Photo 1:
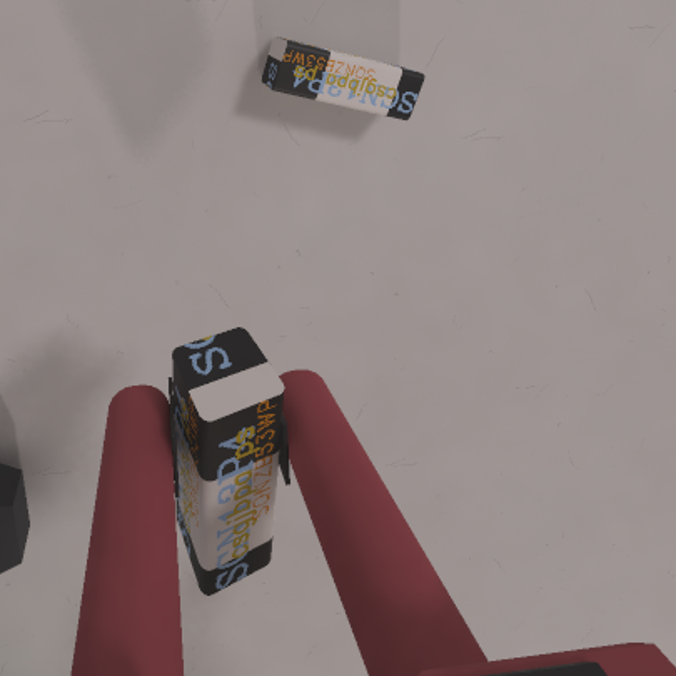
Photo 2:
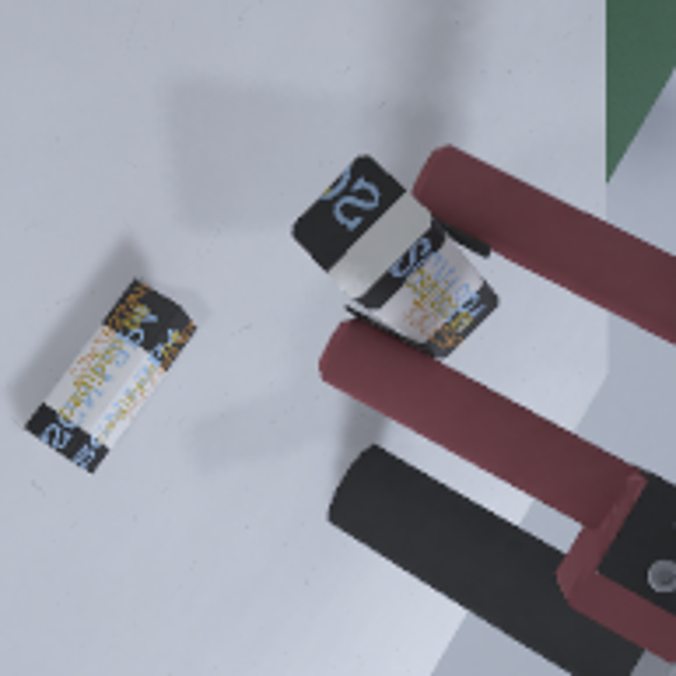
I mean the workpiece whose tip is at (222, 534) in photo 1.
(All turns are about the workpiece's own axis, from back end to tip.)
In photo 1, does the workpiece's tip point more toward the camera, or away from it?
away

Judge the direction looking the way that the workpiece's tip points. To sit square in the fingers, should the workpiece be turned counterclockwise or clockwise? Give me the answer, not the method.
clockwise
